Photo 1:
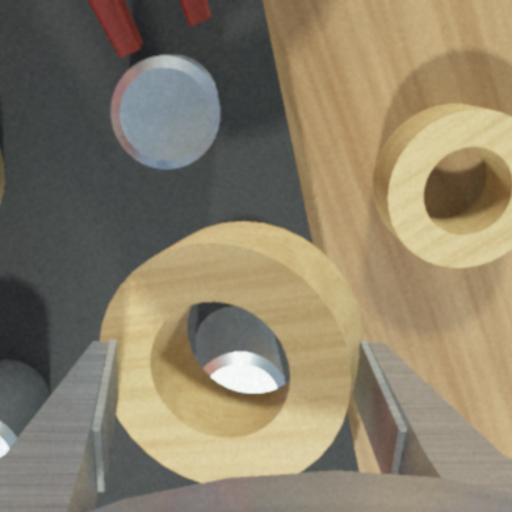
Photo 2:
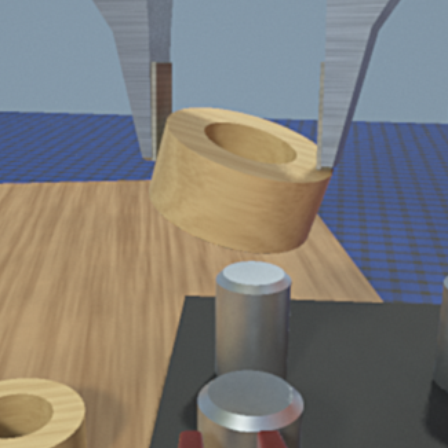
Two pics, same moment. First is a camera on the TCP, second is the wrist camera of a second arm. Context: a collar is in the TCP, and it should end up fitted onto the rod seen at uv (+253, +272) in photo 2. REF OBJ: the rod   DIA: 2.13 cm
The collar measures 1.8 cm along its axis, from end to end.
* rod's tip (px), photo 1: (240, 399)
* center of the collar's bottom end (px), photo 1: (247, 334)
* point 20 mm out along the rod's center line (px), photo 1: (244, 447)
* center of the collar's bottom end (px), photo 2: (228, 209)
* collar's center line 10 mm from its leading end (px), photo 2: (240, 172)
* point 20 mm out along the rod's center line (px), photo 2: (255, 205)
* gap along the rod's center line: 26.9 mm
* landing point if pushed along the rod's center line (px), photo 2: (227, 311)
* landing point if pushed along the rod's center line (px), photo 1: (240, 285)
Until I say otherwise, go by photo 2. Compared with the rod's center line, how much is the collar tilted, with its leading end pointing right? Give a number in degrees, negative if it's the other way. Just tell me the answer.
-16
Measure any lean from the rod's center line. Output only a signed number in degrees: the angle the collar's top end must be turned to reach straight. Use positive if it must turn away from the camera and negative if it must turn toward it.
7
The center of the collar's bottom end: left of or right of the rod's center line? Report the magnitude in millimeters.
6.7 mm left
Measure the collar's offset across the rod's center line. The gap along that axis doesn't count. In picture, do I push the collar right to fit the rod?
Yes
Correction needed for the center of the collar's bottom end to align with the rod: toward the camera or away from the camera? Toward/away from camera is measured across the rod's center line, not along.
away
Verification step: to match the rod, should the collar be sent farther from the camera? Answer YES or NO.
YES
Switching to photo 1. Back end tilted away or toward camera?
toward
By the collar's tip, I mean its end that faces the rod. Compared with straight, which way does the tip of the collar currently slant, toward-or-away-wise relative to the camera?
Away from the camera
